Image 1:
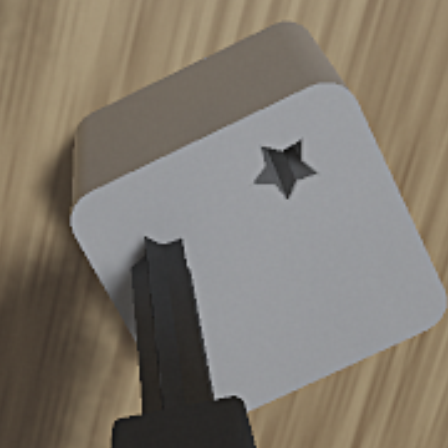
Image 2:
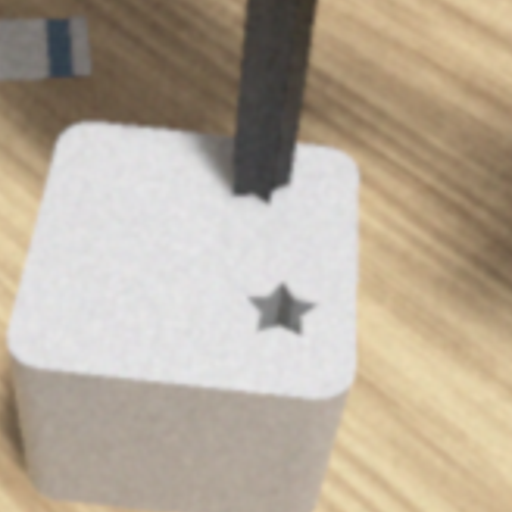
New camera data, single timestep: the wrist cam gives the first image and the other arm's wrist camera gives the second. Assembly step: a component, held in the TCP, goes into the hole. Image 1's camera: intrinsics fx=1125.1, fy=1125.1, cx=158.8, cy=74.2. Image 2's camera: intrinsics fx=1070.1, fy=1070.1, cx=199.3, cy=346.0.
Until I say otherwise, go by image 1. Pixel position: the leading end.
[161, 259]

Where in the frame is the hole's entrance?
[284, 169]

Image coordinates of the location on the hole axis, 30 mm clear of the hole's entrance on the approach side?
[318, 248]

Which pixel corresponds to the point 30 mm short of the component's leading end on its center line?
[174, 354]

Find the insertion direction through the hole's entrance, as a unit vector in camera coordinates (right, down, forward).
[-0.06, -0.30, 0.95]

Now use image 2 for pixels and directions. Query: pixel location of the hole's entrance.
[281, 308]

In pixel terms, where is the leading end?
[258, 185]

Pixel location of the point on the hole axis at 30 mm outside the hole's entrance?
[306, 165]

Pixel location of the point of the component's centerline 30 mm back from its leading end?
[275, 36]

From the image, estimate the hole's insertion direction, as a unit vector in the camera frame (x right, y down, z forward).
[-0.05, 0.60, 0.80]

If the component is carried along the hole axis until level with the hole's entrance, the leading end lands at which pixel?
[258, 185]

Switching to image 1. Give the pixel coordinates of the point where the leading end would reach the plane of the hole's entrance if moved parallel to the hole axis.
[161, 258]

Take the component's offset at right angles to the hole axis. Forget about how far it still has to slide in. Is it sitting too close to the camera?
No

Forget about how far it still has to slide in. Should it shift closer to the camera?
Yes

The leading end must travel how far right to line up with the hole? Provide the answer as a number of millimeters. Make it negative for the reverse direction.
24

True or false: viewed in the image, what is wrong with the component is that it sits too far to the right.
False

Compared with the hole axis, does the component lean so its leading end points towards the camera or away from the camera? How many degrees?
towards, 1°

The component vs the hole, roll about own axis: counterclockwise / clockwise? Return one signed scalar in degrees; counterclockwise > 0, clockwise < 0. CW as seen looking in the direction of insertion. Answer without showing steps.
-12

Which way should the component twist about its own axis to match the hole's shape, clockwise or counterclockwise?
counterclockwise
